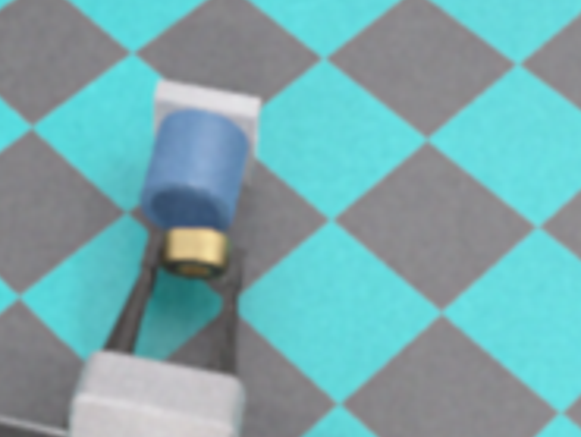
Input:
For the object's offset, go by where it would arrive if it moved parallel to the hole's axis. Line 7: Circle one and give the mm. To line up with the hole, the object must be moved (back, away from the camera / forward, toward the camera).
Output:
Forward, toward the camera, 7.2 mm
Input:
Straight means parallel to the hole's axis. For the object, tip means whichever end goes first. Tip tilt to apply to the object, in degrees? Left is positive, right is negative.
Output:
-8°
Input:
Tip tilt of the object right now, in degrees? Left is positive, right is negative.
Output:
+8°
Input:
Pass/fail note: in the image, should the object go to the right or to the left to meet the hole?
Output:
To the left
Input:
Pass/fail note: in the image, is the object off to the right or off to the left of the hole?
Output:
Off to the right
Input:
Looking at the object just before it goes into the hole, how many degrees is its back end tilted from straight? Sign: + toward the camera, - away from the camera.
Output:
-14°
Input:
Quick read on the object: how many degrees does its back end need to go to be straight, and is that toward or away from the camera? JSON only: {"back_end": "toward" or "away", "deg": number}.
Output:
{"back_end": "toward", "deg": 14}
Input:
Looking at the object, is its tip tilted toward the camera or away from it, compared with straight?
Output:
toward
